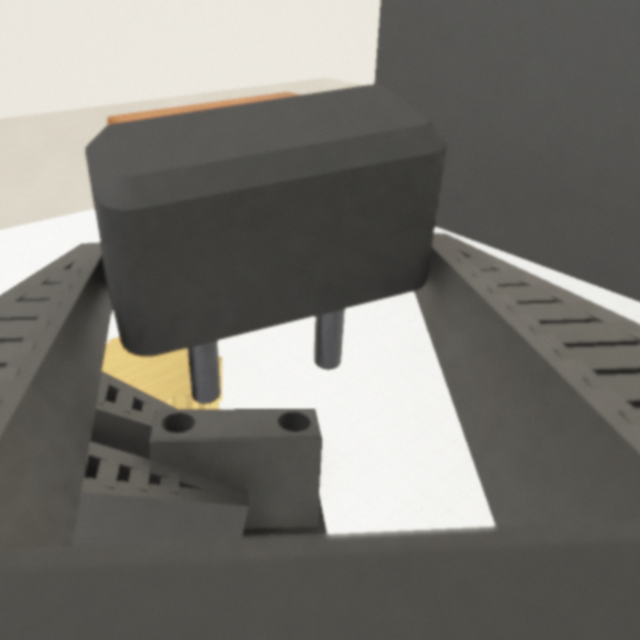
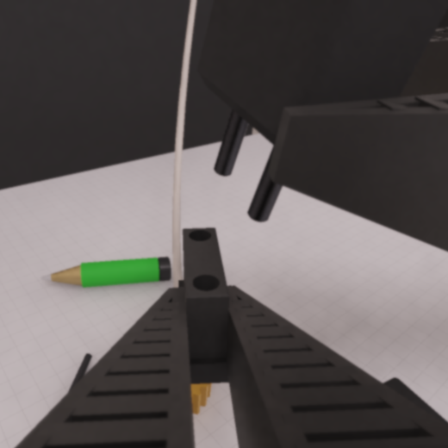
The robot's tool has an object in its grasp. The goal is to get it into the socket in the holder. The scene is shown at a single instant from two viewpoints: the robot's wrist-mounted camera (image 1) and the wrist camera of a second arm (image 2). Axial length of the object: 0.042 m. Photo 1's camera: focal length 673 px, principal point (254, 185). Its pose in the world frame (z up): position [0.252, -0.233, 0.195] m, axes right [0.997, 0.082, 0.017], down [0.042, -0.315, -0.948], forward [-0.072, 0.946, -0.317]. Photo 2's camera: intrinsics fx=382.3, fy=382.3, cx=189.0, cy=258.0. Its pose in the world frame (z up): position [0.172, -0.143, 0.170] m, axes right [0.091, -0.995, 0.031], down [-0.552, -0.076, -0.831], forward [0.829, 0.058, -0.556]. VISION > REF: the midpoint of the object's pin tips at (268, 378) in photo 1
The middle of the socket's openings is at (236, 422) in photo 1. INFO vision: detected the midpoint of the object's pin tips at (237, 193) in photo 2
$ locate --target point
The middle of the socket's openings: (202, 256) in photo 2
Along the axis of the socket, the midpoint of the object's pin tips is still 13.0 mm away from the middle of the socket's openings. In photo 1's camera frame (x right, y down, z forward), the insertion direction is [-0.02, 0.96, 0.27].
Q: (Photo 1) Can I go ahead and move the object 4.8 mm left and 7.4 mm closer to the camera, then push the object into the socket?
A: No. That move goes the wrong way. Tilt the object's rear end 2 deg right and 15 deg farther from the camera, pivoting on its leading end. Turn it 16 deg clockwise, as seen from its rear end. Move the object 4.8 mm left and 7.4 mm farther from the camera. Then slide it straight in.
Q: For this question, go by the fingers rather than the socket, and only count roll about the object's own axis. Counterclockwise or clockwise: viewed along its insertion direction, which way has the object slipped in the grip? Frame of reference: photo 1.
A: It has slipped counterclockwise in the grip.
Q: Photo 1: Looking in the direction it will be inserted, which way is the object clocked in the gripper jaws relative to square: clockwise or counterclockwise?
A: Counterclockwise
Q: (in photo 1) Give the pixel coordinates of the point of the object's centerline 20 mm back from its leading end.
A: (267, 271)
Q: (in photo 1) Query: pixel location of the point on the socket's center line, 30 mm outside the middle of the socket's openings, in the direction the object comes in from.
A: (239, 251)
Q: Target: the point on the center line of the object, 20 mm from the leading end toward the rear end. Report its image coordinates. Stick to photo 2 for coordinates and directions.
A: (272, 97)
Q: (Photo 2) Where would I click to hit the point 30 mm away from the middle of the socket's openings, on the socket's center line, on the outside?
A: (203, 116)
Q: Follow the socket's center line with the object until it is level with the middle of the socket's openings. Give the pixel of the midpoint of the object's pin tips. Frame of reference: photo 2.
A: (234, 245)
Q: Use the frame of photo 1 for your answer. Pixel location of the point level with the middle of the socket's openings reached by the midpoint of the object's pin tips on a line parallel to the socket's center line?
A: (265, 452)
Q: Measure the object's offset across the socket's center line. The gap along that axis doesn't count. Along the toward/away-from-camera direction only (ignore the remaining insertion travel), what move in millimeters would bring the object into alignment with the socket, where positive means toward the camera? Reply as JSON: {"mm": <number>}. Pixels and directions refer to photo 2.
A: {"mm": 5.2}
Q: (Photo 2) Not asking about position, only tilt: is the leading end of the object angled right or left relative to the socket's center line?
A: Left
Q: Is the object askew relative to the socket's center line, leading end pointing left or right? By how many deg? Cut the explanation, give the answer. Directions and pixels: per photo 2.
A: 15 deg left
